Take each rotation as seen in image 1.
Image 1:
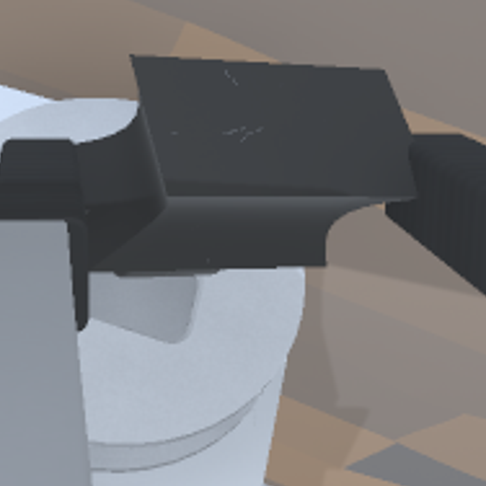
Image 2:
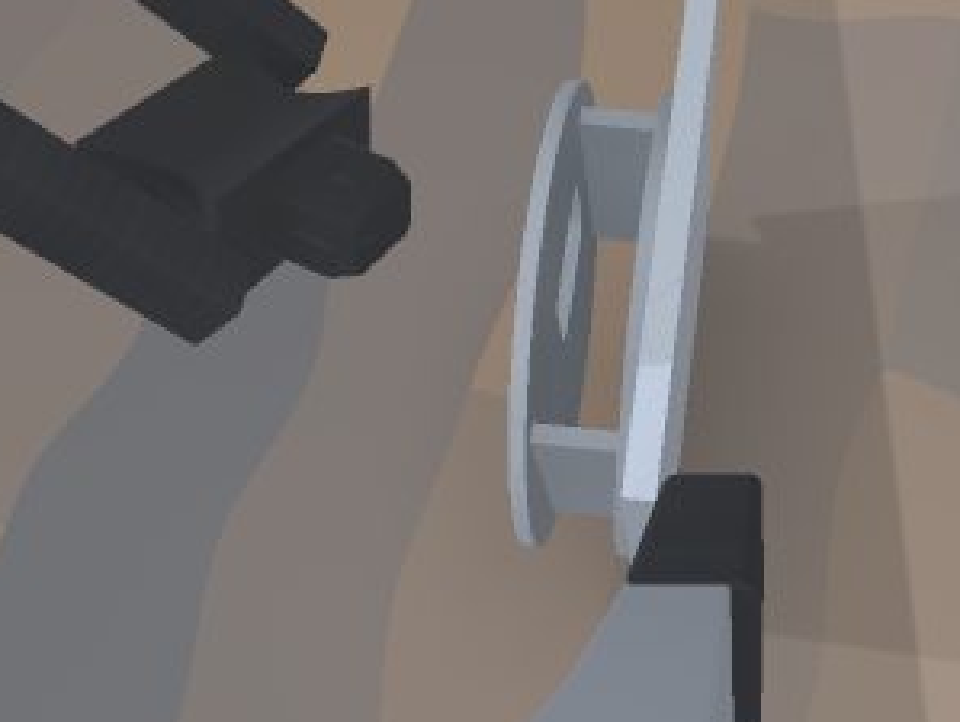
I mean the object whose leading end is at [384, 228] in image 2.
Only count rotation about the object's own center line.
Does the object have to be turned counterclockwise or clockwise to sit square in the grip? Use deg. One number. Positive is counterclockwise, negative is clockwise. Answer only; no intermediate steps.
-10
